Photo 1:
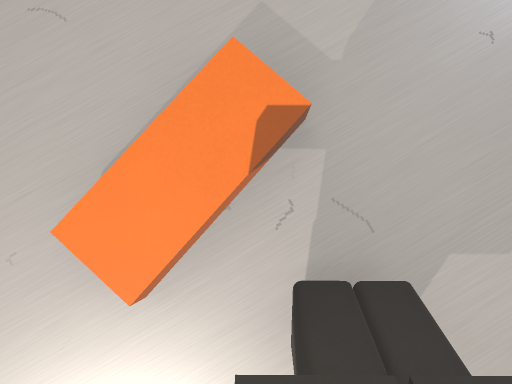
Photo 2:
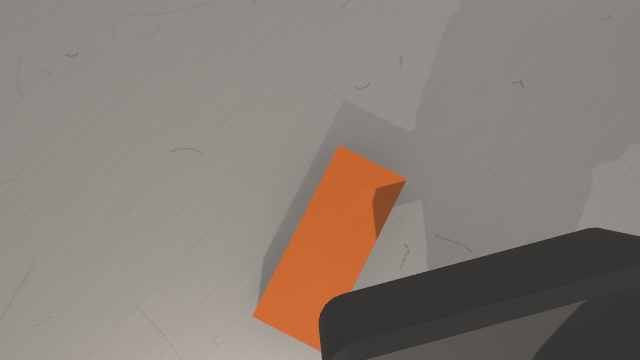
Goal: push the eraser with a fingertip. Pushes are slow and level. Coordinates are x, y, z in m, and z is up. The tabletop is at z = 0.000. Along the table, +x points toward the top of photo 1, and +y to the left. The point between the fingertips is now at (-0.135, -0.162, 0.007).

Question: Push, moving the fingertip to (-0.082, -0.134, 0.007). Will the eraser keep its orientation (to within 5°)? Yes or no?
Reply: No
